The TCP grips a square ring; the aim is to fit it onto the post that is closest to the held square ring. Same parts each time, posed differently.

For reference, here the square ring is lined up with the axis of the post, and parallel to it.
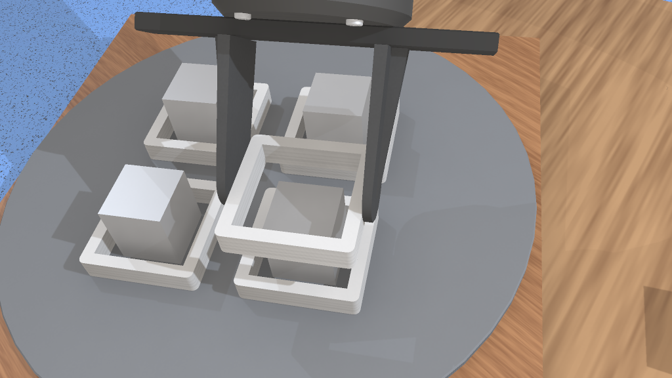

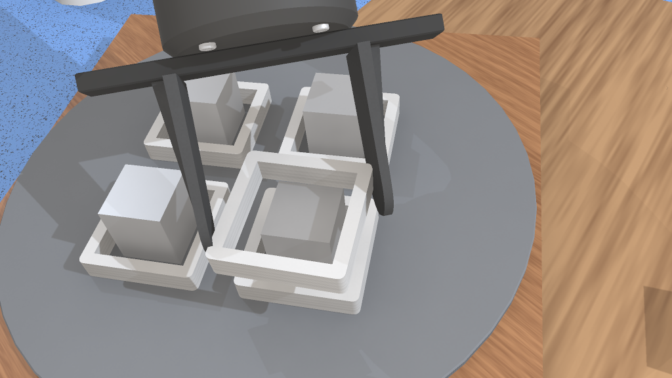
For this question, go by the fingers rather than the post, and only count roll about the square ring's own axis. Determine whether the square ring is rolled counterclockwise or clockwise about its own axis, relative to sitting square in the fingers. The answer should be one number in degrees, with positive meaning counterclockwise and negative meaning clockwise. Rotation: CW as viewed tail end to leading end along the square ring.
-26

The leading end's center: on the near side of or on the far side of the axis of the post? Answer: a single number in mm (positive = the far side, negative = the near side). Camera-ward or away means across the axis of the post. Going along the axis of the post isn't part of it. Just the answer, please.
-7

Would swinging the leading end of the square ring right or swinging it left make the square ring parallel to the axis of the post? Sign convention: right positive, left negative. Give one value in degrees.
-2
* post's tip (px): (303, 210)

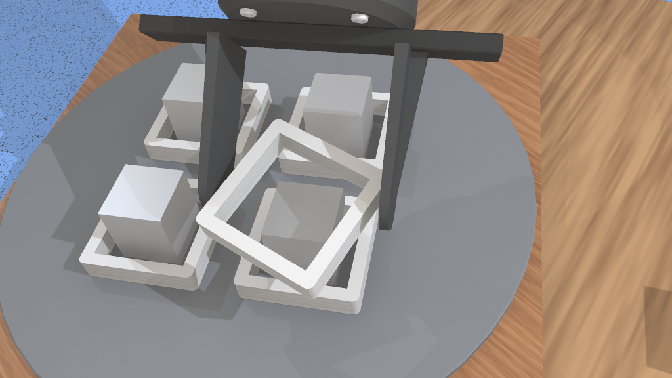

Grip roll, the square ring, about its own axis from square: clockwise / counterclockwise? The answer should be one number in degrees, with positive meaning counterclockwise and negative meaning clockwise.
-23

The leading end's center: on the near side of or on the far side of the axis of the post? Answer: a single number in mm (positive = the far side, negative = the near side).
-6

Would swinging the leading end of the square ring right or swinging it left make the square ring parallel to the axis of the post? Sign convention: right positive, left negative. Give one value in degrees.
-4
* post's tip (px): (303, 210)

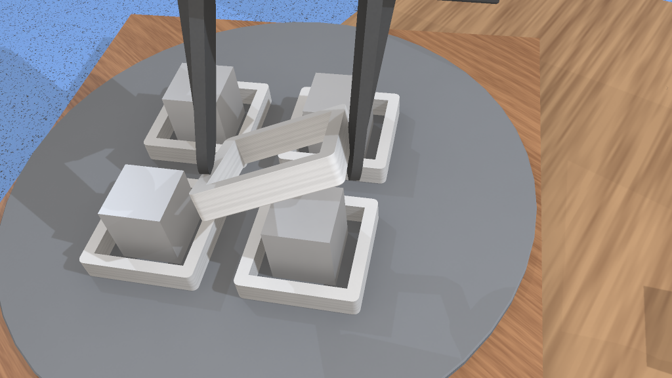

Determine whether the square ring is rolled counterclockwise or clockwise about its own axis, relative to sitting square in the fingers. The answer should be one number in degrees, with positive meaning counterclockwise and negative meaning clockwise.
-9

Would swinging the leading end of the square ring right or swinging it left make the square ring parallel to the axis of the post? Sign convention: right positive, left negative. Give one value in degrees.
-10
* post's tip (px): (303, 210)

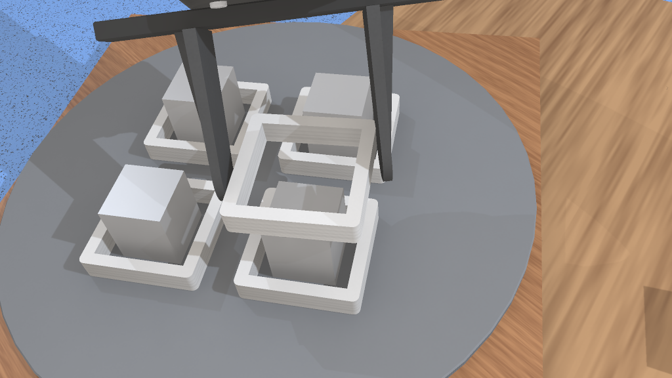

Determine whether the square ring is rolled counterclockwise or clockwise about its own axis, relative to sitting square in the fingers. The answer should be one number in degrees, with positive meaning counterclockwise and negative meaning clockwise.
-14

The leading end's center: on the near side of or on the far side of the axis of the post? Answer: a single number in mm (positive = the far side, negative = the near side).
+6

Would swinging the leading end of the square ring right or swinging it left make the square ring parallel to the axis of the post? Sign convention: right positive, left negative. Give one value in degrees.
-1
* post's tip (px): (303, 210)

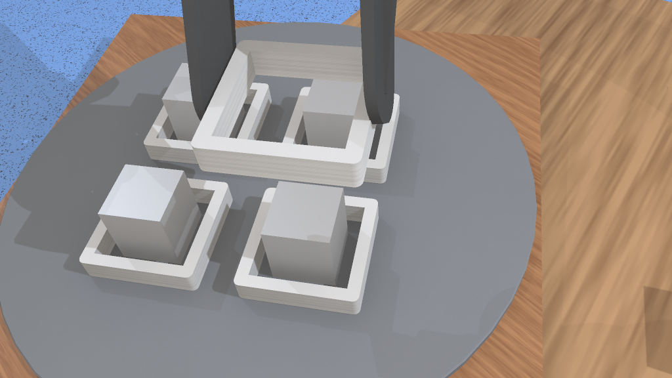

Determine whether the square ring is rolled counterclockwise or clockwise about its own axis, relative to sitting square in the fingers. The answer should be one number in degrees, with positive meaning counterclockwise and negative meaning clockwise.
0

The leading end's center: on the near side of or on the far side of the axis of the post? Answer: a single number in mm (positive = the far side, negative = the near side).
-3

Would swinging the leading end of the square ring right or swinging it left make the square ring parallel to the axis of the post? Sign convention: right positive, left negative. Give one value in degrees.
0
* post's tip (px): (303, 210)

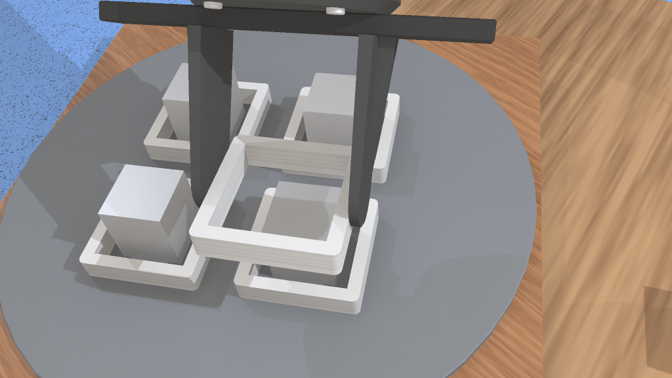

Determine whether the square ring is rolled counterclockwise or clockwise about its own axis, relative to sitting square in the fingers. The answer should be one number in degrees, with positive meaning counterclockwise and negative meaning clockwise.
0

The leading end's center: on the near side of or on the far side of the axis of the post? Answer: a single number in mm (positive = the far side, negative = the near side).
-9

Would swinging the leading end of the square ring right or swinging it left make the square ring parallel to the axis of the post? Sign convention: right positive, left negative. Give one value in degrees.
+2
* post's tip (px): (303, 210)

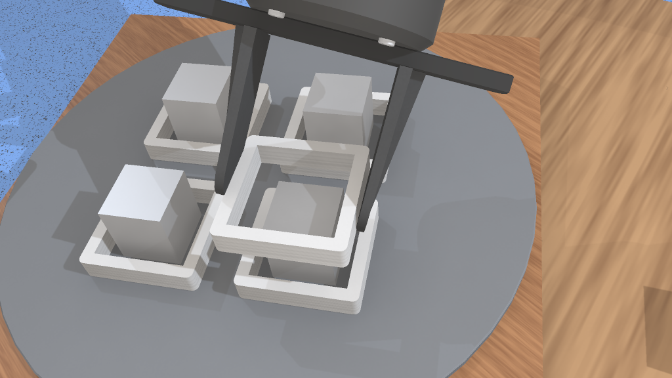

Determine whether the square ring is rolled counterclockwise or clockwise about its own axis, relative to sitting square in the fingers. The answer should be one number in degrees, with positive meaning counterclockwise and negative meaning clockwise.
+1

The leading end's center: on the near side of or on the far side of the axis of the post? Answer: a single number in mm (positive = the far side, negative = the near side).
+2

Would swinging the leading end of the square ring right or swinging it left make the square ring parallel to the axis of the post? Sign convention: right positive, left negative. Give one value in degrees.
0
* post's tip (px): (303, 210)
